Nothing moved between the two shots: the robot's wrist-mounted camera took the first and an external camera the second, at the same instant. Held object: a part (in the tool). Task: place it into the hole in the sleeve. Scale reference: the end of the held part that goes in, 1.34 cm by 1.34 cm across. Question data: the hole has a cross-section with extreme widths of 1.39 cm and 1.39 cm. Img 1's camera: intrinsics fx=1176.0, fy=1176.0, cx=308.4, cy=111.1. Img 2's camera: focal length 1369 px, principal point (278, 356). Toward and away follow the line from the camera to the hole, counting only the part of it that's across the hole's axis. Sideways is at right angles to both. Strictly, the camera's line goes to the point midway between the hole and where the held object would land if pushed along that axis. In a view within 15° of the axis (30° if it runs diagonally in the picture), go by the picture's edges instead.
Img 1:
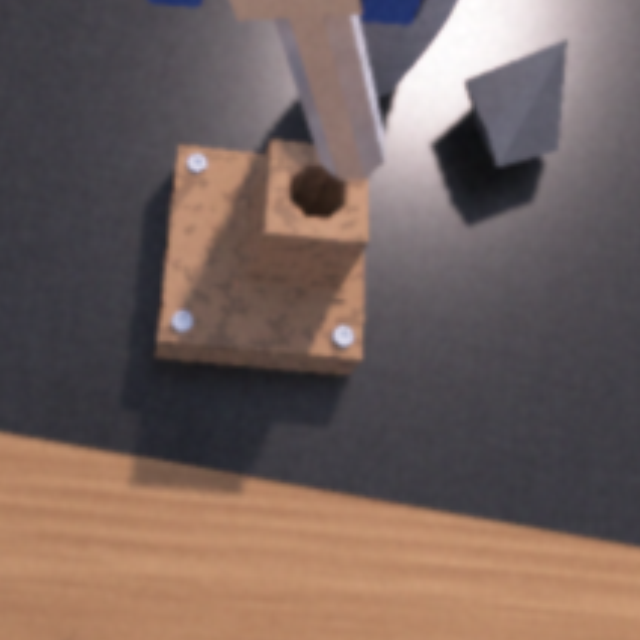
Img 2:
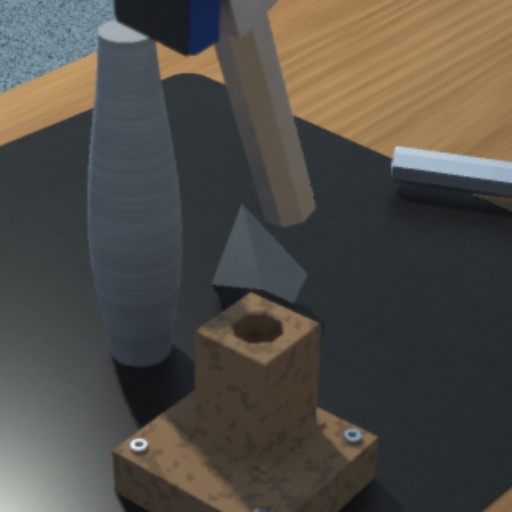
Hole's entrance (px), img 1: (318, 190)
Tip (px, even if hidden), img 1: (353, 152)
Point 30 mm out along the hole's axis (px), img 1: (343, 137)
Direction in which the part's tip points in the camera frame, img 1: [0.16, 0.49, 0.86]
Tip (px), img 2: (289, 208)
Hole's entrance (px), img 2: (258, 326)
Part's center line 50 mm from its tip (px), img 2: (248, 56)
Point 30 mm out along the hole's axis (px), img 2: (259, 234)
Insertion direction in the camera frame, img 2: [-0.02, 0.80, 0.59]
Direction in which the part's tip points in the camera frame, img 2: [0.20, 0.62, 0.76]
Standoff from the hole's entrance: 4.2 cm
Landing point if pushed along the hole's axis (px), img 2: (285, 339)
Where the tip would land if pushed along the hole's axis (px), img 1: (317, 226)
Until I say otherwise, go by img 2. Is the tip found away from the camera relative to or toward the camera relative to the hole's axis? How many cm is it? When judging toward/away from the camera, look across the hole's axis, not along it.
Toward, 0.6 cm
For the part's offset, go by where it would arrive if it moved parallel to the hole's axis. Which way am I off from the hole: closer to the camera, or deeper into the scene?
Closer to the camera.
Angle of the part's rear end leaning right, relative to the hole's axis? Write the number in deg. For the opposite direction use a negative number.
-12
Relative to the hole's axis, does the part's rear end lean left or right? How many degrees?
Left, 12 degrees
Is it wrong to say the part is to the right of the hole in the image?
No
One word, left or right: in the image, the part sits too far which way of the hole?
right
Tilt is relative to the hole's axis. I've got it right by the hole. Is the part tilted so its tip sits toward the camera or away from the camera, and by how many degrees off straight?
Tip away from the camera, 15°
